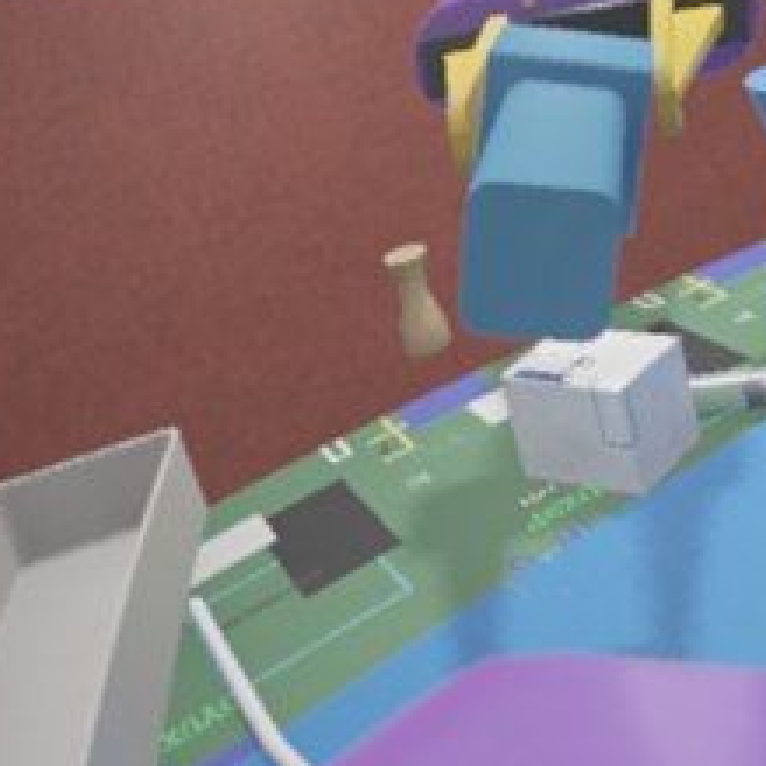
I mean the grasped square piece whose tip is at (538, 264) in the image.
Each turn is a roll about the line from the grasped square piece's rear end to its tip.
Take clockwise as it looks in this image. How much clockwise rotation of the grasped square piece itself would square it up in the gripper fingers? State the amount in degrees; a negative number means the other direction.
-17
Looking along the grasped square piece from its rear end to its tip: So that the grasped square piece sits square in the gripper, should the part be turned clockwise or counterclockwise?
clockwise
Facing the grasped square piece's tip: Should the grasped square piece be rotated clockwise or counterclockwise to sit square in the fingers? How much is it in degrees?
counterclockwise, 17°
